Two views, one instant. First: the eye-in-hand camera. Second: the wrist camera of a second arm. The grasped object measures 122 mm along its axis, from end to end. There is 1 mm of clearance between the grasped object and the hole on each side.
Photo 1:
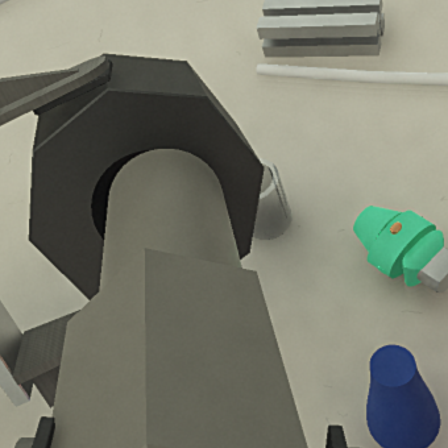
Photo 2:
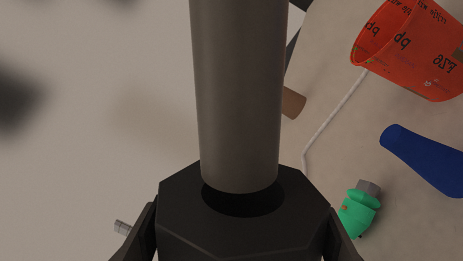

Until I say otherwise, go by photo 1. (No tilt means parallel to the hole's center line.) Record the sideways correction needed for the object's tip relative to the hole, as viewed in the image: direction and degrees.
Left, 4°

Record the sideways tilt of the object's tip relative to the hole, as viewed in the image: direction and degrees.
Right, 4°

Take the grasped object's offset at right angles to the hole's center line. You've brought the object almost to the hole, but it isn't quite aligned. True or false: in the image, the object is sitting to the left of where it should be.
False

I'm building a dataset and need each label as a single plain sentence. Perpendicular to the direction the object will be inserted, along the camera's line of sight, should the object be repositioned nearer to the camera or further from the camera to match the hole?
It should be repositioned further from the camera.
